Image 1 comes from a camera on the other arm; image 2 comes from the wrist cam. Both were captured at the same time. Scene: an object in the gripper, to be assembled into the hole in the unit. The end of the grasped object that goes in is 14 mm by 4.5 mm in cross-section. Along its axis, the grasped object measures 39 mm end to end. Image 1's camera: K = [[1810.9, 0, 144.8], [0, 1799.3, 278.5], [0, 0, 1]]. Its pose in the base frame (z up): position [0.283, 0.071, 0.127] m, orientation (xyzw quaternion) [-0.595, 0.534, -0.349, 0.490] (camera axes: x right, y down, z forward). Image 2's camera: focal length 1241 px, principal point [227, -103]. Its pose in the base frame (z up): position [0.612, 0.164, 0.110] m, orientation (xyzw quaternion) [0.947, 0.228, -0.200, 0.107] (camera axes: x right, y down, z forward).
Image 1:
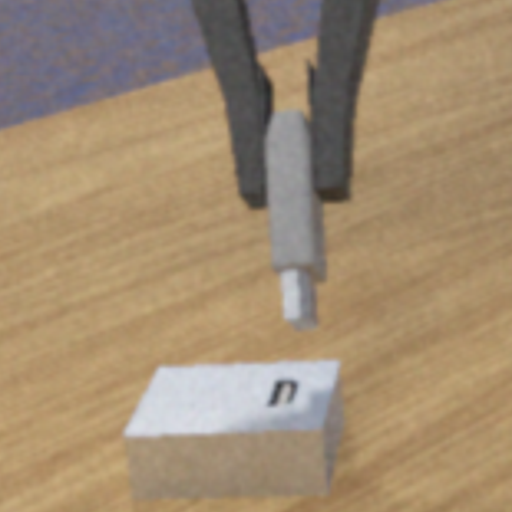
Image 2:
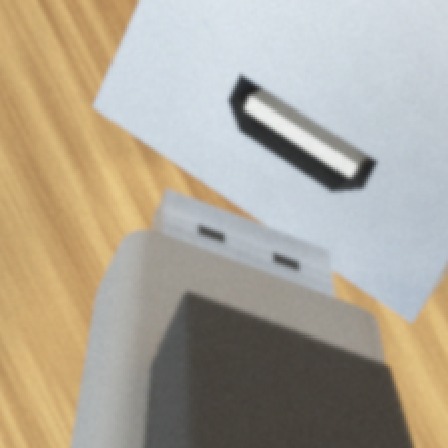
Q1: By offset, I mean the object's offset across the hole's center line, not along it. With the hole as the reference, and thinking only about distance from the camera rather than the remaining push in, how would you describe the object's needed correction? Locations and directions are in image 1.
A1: Closer to the camera
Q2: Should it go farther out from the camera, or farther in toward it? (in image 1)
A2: Farther in toward the camera, 1.4 mm.
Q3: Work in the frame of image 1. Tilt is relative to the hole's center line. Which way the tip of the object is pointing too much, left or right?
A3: It points too much to the left.
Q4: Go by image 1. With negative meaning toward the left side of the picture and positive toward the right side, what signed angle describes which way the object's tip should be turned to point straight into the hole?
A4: +2°
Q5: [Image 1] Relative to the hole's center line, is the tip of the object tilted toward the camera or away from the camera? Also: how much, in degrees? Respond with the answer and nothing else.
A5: toward, 27 deg
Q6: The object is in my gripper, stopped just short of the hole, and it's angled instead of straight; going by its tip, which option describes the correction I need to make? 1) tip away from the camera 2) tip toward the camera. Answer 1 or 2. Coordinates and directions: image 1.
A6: 1
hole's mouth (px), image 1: [283, 392]
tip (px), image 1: [302, 324]
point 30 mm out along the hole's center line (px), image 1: [269, 235]
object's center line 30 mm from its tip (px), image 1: [294, 165]
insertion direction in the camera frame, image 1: [0.11, 0.95, 0.28]
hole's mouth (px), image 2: [296, 139]
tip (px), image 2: [236, 240]
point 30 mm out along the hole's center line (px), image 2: [124, 269]
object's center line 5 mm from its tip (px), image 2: [237, 277]
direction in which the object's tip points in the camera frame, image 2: [0.00, -0.30, 0.96]
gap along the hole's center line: 12.2 mm
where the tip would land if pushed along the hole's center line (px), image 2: [295, 190]
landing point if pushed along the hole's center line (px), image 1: [308, 387]
